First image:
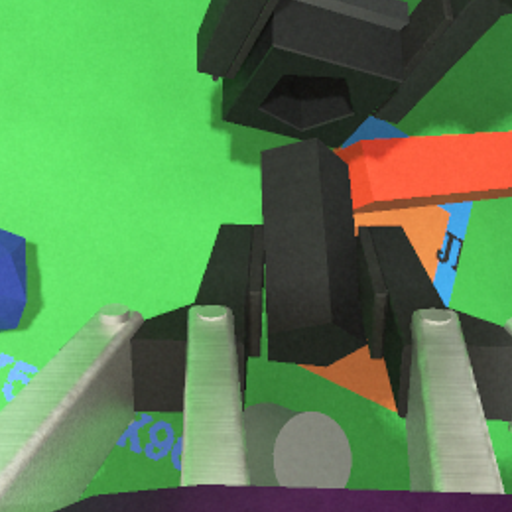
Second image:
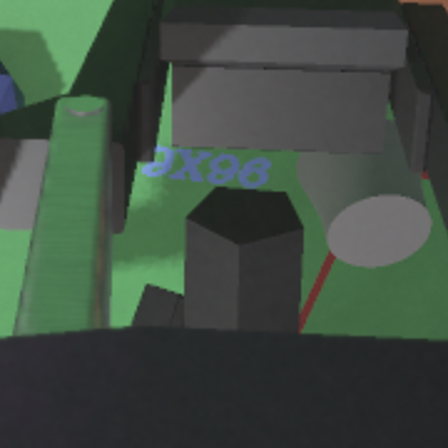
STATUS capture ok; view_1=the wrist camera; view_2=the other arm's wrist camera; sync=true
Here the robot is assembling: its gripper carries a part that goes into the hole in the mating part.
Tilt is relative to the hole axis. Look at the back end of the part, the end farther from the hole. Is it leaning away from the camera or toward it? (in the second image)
Toward it

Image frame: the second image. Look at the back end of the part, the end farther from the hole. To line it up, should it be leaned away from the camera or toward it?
Away

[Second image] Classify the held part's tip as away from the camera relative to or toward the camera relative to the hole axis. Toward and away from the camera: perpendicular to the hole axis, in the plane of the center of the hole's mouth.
Toward

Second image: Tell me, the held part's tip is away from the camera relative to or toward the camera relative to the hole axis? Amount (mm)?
Toward, 3 mm

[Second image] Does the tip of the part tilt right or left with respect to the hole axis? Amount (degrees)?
Left, 1°

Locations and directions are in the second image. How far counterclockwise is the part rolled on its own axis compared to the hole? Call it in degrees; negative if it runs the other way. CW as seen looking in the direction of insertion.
+24

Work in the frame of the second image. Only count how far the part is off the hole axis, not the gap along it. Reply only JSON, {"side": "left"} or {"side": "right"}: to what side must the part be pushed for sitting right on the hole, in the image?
{"side": "right"}

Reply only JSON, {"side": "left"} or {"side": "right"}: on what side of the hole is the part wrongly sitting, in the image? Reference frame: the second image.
{"side": "left"}
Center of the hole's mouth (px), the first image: (308, 102)
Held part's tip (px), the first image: (299, 167)
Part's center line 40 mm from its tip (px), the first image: (311, 331)
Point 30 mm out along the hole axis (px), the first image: (309, 215)
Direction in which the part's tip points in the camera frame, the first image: [0.00, -0.86, 0.50]
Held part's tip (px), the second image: (246, 213)
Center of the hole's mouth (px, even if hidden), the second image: (273, 100)
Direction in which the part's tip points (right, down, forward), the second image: [0.00, -0.93, -0.36]
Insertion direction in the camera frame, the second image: [0.00, -0.89, -0.46]
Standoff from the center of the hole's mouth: 20 mm
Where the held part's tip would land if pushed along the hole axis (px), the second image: (250, 110)
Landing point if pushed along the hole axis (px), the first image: (299, 90)

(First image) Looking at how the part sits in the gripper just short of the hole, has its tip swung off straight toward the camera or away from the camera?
Its tip has swung 5° away from the camera.

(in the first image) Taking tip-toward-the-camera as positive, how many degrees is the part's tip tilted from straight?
-5 degrees

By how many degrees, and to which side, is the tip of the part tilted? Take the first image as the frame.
3° to the left

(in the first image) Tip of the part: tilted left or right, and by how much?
Left by 3°
